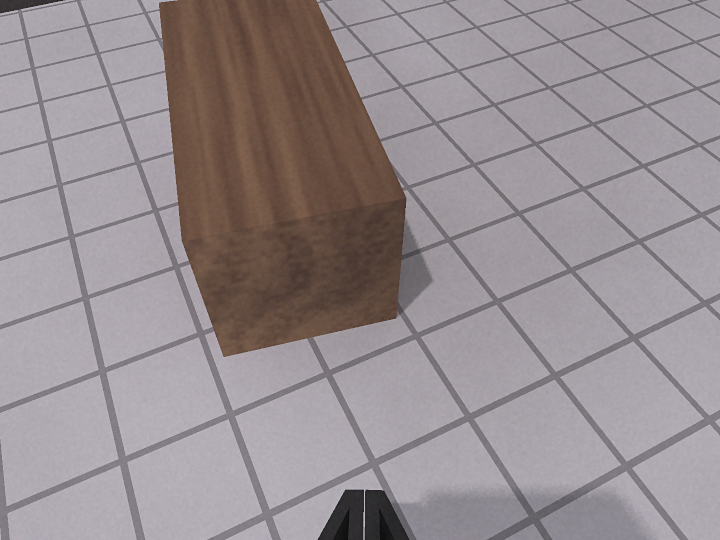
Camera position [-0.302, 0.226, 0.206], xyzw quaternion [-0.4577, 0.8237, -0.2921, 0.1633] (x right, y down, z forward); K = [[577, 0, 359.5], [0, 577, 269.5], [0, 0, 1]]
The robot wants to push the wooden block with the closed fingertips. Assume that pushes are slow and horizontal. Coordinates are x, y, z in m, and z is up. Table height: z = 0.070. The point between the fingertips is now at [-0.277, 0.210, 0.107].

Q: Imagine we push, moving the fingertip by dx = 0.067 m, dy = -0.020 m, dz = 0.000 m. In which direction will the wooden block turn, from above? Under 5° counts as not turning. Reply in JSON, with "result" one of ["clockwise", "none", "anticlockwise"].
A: {"result": "none"}

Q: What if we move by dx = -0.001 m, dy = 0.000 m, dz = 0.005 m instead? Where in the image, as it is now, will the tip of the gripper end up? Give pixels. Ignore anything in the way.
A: [367, 498]
